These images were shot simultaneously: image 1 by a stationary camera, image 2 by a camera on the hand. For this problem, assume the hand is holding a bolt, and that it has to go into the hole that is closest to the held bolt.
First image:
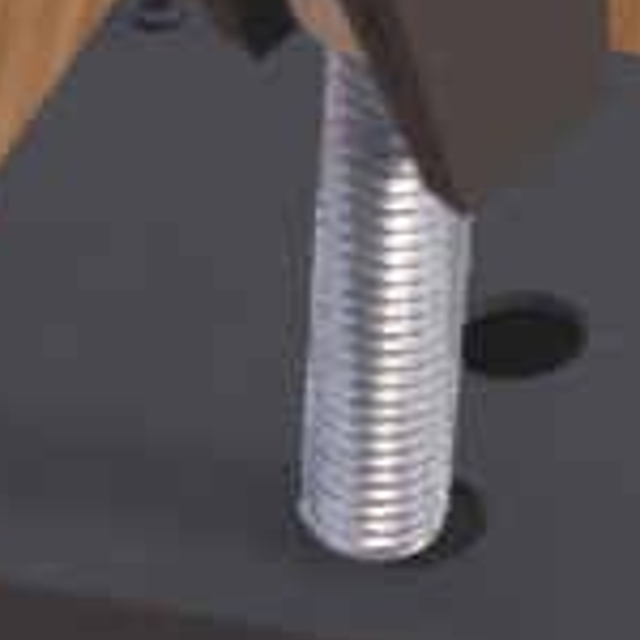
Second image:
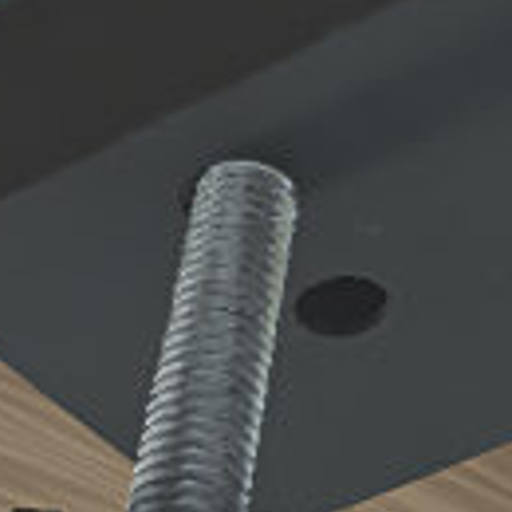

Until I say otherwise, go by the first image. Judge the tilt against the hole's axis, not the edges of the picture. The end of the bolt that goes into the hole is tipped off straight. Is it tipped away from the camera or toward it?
away

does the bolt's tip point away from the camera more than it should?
yes

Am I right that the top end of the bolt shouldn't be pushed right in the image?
Yes

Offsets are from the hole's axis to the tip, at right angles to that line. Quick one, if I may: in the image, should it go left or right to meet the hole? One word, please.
right
